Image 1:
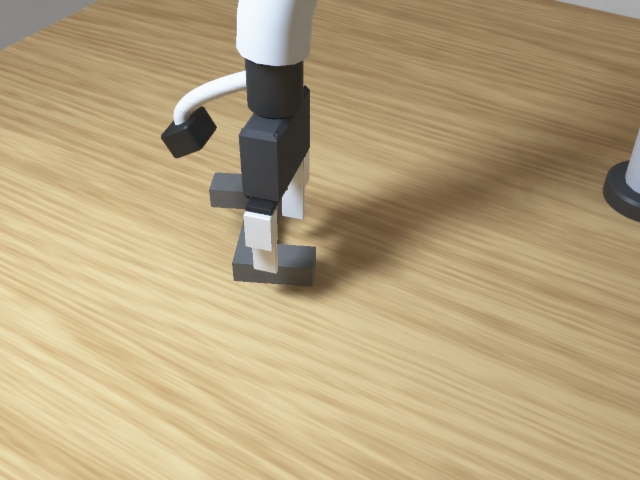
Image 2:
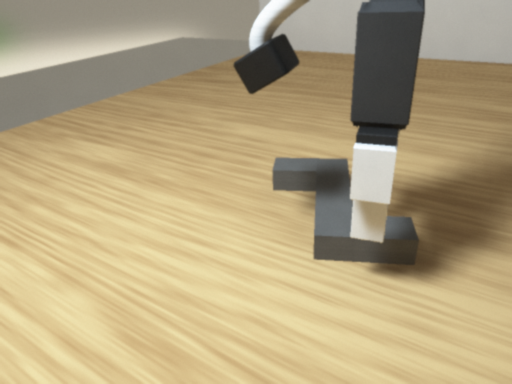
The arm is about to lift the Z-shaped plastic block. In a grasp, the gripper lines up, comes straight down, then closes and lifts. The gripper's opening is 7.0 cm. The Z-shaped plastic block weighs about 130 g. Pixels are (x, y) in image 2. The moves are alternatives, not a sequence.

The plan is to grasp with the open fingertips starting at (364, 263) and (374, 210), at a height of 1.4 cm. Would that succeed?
Yes

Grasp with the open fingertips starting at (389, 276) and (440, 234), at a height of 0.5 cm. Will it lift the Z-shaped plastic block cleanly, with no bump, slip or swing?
No

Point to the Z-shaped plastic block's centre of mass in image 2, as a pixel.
(332, 201)

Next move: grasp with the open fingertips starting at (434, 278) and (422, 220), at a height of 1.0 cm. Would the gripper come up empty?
Yes.

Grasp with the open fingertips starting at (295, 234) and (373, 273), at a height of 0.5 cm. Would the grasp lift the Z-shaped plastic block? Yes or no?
No

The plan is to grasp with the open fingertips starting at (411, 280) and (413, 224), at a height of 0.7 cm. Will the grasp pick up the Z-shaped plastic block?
Yes.
